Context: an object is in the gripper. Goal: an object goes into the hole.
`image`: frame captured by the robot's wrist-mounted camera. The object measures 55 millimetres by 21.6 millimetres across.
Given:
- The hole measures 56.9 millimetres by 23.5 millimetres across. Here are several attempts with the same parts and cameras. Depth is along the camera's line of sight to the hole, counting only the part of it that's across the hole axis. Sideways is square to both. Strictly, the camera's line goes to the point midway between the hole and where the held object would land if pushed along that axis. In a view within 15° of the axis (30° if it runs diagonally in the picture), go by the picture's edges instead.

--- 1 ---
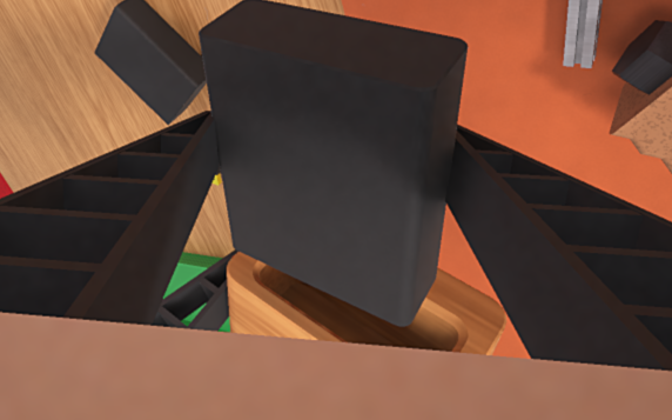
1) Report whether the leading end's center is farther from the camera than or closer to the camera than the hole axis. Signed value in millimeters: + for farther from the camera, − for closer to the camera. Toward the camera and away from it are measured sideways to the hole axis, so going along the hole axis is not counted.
2
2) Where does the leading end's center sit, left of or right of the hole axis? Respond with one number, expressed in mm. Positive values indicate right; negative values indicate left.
-9
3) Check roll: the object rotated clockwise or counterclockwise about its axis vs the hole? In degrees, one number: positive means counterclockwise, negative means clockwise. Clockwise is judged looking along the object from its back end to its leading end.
6
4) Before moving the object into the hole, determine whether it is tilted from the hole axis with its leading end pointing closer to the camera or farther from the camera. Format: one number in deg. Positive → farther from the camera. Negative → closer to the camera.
-2
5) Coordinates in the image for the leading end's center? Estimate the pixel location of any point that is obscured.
(329, 259)

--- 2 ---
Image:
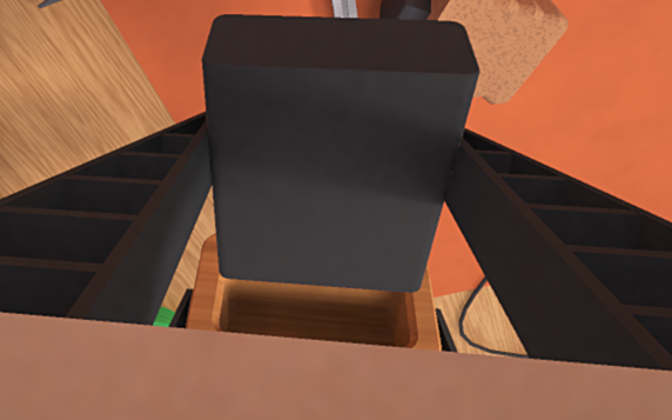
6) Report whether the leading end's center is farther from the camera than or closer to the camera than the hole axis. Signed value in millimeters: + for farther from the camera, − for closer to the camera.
1
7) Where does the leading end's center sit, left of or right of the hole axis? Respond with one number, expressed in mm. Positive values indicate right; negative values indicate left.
0
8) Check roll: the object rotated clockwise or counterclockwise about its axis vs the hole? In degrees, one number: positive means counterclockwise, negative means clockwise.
0
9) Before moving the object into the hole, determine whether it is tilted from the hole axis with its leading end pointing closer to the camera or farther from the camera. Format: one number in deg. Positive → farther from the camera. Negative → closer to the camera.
0
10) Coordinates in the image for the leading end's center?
(318, 255)

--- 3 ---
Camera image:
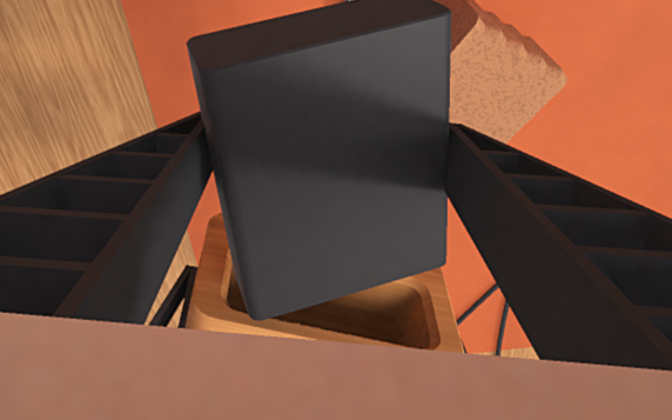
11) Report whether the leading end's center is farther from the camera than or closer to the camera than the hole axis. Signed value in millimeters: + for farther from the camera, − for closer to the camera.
0
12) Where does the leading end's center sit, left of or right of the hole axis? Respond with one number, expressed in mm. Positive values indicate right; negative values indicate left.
0
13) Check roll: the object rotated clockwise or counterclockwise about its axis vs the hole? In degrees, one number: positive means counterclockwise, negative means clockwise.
19
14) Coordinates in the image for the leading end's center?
(338, 267)

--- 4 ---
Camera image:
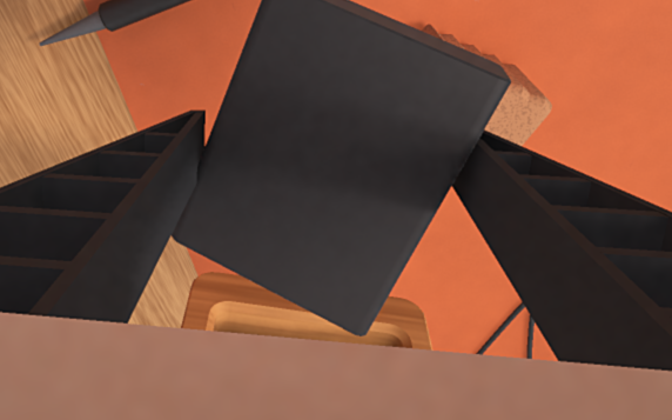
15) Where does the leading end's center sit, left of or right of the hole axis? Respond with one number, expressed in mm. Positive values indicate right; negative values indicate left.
-14
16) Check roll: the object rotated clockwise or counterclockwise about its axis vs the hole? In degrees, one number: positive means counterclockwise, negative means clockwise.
-13
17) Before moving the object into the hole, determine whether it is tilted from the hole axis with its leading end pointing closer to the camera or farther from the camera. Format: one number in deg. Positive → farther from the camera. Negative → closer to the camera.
-10
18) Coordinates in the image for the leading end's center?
(273, 268)

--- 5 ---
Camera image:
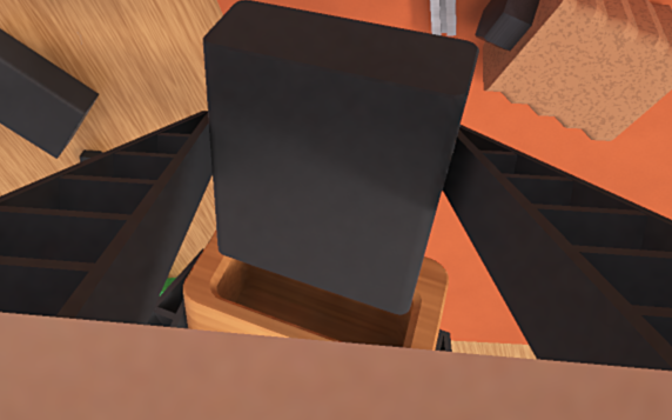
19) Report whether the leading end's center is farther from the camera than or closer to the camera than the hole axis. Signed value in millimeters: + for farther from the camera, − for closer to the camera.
1
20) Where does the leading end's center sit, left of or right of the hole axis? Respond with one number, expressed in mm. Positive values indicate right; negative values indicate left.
0
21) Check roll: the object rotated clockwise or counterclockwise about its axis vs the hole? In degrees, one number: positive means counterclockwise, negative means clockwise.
0
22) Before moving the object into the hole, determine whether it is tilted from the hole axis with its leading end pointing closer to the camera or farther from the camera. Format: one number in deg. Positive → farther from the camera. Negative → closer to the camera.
0
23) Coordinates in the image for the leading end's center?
(317, 255)

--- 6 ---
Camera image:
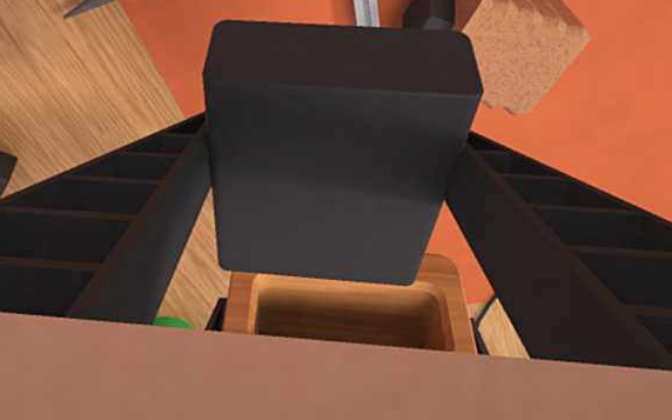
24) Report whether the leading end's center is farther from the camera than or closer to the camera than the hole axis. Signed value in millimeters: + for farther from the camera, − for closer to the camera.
3
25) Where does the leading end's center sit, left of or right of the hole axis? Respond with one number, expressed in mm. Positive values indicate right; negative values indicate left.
-12
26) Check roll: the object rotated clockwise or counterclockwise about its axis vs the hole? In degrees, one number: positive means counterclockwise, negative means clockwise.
0
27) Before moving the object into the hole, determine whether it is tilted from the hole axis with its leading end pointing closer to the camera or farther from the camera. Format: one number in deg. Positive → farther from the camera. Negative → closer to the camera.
7
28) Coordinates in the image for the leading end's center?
(315, 246)

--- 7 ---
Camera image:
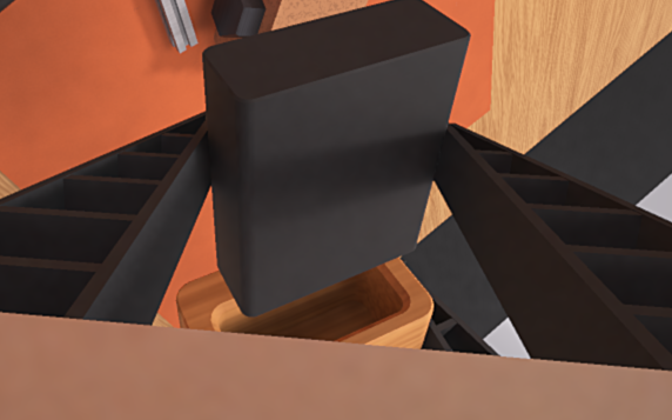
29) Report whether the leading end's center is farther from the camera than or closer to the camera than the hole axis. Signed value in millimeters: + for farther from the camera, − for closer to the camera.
0
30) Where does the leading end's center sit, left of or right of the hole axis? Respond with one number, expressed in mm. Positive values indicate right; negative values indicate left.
0
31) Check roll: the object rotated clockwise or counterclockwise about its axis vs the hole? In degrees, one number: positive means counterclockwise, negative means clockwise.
0
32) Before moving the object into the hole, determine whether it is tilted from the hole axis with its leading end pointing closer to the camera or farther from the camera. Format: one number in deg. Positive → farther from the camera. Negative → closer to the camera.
0
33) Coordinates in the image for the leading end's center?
(317, 255)

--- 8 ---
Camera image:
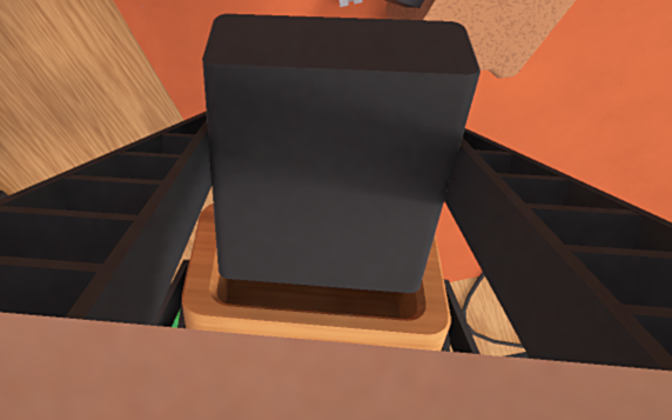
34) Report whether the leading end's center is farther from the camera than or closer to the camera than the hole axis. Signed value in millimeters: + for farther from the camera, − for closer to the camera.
0
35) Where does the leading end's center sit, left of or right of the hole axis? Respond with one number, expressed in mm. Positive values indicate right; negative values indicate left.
0
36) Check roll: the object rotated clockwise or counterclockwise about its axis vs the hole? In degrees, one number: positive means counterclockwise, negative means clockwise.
0
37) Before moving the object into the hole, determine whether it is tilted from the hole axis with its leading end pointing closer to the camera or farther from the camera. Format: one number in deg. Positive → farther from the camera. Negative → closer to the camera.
0
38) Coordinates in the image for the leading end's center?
(317, 255)
